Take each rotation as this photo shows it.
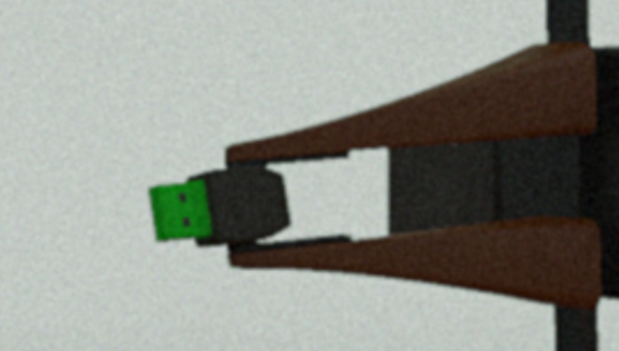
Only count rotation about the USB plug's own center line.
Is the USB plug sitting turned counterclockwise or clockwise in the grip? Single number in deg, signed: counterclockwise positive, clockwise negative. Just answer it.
13
